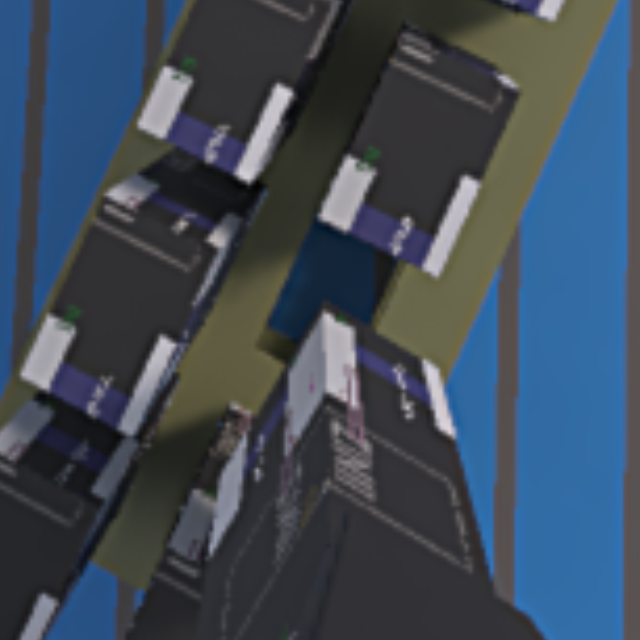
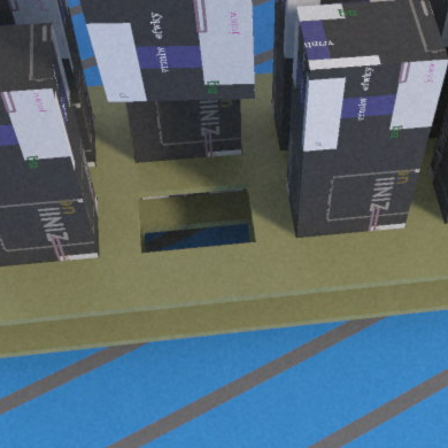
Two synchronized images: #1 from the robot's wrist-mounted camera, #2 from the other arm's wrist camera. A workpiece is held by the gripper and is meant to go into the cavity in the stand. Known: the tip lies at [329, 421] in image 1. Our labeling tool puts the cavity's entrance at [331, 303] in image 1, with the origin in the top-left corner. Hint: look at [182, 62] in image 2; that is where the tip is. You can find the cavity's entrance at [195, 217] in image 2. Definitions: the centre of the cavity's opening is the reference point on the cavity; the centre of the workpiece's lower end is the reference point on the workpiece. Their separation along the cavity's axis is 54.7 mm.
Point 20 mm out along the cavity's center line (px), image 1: [322, 335]
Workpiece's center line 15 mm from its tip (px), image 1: [330, 476]
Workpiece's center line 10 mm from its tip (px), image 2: [177, 26]
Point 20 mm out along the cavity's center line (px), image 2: [190, 165]
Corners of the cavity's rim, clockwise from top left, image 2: [136, 193], [247, 183], [256, 242], [140, 253]
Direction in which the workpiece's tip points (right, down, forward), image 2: [-0.02, 0.43, 0.90]
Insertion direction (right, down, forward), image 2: [-0.05, 0.52, 0.85]
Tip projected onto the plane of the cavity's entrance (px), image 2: [197, 229]
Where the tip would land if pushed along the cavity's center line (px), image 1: [350, 312]

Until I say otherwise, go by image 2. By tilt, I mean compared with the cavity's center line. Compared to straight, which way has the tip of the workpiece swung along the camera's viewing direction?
Away from the camera

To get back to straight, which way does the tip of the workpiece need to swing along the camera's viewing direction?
Toward the camera

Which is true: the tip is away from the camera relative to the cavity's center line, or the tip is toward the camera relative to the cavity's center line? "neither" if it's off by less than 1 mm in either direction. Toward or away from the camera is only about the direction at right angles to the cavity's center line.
Toward

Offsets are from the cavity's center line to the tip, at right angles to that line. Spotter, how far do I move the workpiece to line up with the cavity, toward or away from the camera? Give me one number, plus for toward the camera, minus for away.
-3.7 mm

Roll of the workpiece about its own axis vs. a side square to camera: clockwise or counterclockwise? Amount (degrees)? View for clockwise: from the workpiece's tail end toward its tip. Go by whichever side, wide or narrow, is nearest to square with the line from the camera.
7° clockwise

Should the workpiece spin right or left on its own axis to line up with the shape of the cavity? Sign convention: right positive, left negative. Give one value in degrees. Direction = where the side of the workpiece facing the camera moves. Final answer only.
6

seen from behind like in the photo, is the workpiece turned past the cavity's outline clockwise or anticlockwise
clockwise

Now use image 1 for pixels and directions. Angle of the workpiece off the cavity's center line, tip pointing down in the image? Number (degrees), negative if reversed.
-5

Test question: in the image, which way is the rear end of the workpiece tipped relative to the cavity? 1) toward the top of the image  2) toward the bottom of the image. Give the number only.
2
